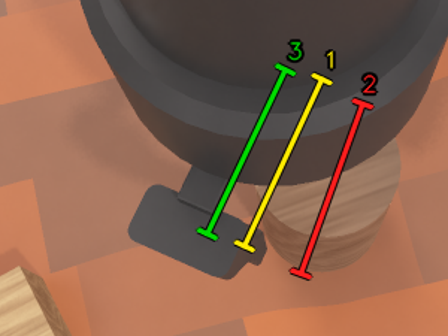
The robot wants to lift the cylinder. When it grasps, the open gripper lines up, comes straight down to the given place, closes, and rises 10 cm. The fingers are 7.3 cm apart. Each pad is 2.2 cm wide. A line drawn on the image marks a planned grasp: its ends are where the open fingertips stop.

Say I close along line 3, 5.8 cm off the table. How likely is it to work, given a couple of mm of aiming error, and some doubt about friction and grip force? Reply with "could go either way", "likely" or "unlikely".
unlikely
